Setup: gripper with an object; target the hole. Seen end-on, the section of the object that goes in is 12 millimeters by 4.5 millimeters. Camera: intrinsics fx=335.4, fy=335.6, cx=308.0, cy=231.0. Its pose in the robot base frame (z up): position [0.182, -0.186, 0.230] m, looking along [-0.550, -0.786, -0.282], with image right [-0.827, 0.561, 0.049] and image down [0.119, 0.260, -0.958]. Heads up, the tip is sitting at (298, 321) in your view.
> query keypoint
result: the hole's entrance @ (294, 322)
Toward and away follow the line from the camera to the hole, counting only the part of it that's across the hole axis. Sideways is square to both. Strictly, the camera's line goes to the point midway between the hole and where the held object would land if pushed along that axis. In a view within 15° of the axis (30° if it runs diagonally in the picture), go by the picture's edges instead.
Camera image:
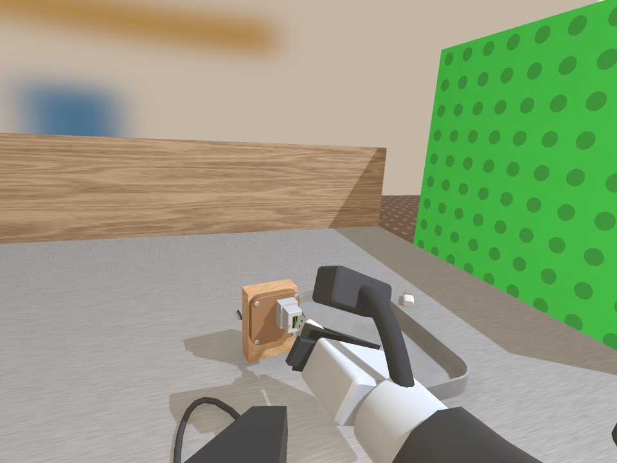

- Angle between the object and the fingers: 13°
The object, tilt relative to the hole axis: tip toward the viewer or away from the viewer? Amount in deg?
Can't tell exactly from this view: probably between 15° toward and 14° away. I'd look again from closer, or from another side.
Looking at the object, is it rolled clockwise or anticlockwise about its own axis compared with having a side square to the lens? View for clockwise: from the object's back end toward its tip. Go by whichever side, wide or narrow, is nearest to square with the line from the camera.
Anticlockwise
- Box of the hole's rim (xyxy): [292, 315, 297, 328]
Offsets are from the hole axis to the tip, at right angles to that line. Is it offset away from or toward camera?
Toward
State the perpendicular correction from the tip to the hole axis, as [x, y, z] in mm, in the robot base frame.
[-0.3, 0.0, -5.5]
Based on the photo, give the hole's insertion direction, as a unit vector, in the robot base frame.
[-0.11, -0.99, 0.00]
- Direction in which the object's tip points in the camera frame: [-0.64, -0.25, 0.72]
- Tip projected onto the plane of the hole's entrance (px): (294, 317)
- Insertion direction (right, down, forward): [-0.46, -0.27, 0.84]
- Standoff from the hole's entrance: 7.7 mm
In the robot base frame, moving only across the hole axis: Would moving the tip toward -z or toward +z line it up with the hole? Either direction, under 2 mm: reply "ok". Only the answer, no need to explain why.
-z
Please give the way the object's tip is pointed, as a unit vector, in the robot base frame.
[0.11, -0.99, 0.01]
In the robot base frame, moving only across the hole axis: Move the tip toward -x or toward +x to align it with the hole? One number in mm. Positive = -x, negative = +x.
+0.3
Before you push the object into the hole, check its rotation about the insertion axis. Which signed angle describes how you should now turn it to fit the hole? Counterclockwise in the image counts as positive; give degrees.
+26°
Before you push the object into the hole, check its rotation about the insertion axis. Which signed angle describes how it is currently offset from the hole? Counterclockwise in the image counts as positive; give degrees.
-26°
